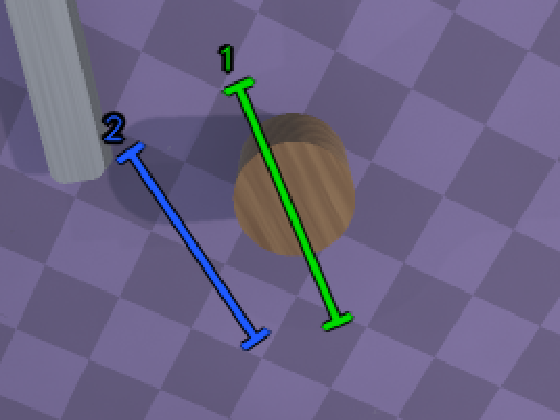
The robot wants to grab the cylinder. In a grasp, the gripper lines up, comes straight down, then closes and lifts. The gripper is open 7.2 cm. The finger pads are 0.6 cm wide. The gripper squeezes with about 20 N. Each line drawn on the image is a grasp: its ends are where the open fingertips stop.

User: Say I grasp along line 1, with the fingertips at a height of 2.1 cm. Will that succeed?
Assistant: Yes.
